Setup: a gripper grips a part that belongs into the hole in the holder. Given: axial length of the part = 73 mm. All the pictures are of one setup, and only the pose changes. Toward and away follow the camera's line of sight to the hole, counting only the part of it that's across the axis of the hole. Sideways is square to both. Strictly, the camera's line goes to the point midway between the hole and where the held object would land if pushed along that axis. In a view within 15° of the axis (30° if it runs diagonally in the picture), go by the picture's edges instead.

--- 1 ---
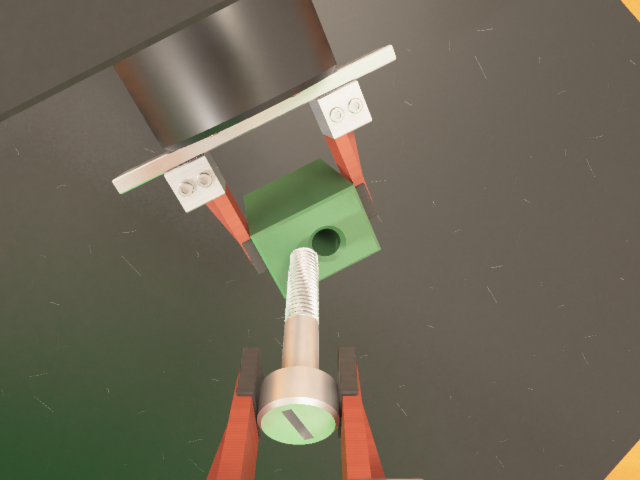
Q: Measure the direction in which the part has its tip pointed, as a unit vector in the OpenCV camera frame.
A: [-0.01, -0.59, 0.80]

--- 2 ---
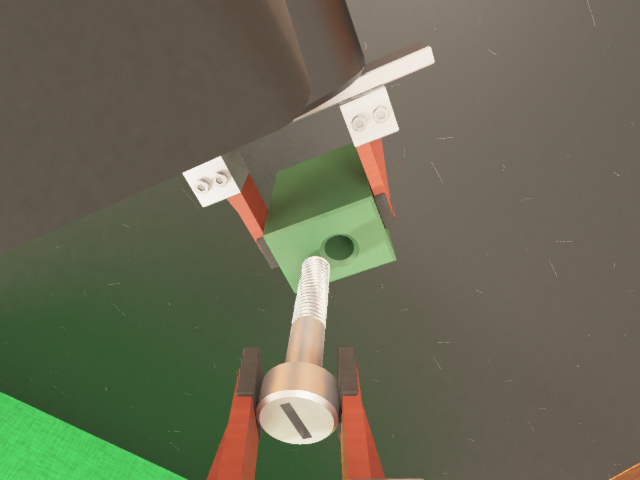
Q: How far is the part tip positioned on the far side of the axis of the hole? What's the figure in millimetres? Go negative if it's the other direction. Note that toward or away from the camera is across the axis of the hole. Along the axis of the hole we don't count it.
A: 6.5
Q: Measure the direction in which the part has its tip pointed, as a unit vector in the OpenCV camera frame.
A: [0.07, -0.52, 0.85]
